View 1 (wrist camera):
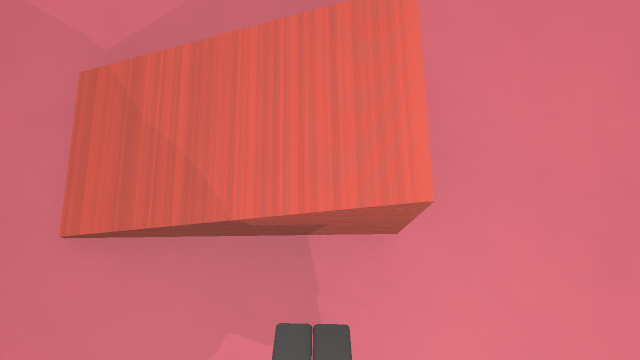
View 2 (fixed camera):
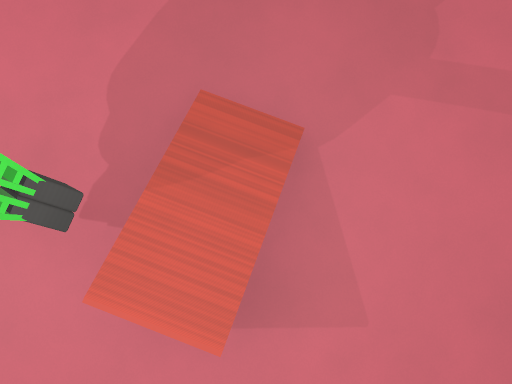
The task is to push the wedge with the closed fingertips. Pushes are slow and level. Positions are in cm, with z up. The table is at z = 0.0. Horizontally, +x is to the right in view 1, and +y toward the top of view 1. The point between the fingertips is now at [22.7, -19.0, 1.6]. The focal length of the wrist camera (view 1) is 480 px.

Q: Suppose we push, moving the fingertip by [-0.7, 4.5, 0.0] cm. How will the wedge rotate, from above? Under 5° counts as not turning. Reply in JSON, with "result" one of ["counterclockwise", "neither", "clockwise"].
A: {"result": "neither"}
